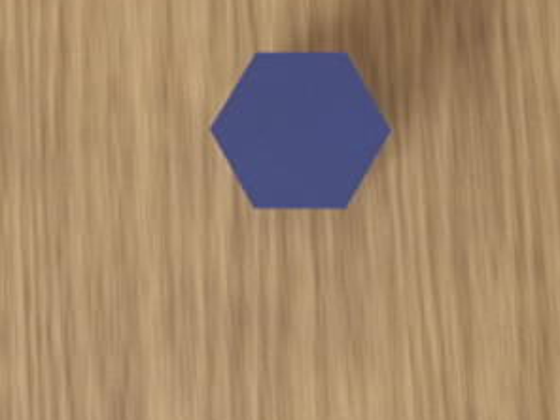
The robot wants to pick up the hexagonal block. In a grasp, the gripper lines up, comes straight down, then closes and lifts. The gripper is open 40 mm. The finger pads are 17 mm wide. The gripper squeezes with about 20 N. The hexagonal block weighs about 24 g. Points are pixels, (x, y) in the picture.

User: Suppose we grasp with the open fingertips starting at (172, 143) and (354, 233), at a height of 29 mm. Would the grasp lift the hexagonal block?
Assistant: Yes
